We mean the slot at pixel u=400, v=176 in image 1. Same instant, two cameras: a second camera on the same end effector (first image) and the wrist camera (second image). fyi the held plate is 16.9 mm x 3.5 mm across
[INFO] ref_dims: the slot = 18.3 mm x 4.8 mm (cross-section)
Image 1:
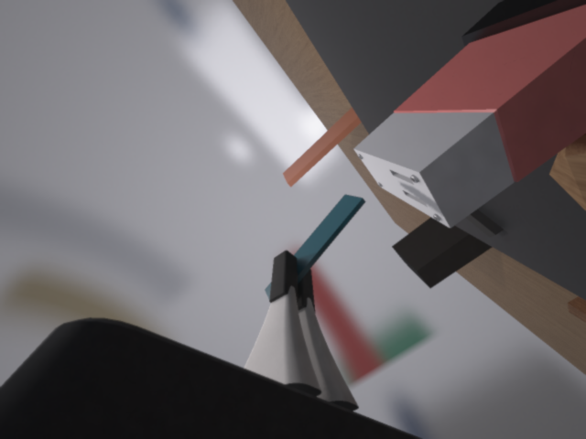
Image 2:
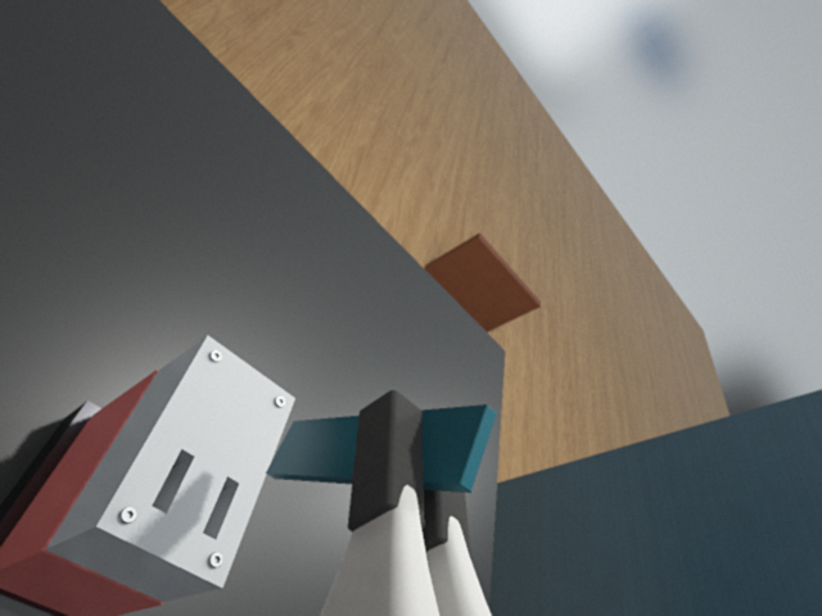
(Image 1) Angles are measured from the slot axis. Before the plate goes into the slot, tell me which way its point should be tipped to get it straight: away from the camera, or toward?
Toward
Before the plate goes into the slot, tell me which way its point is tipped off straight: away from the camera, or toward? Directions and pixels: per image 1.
Away
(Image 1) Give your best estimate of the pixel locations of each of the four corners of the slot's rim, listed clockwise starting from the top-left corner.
[389, 169], [410, 178], [414, 185], [392, 175]
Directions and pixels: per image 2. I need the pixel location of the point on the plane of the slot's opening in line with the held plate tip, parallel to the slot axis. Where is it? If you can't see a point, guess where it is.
[238, 469]
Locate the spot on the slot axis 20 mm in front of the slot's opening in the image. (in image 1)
[370, 202]
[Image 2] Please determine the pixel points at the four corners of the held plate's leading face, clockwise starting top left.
[293, 421], [301, 426], [274, 478], [264, 473]
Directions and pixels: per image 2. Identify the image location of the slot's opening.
[221, 506]
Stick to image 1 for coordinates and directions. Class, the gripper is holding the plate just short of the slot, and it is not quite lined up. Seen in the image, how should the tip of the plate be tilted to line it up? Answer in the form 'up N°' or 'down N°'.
down 10°
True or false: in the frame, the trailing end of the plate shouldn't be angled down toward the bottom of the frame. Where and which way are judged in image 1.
True
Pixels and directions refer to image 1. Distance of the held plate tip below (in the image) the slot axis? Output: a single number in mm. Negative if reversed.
-7.4
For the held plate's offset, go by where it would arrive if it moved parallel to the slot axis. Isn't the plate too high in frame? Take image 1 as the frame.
Yes
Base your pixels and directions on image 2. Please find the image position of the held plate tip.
[284, 449]
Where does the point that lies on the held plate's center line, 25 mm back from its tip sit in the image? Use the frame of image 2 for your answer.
[330, 448]
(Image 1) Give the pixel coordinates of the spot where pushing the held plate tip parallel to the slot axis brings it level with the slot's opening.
[387, 170]
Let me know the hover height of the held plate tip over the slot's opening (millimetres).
23.4
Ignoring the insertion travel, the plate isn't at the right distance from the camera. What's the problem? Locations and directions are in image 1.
It's too far from the camera.
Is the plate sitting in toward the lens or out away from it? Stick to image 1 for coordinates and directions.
out
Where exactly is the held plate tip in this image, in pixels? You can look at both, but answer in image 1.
[355, 197]
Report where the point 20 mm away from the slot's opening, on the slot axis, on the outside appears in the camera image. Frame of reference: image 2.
[261, 491]
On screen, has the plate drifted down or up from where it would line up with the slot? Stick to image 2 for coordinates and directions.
Up
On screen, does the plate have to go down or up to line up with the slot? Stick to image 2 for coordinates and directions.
Down
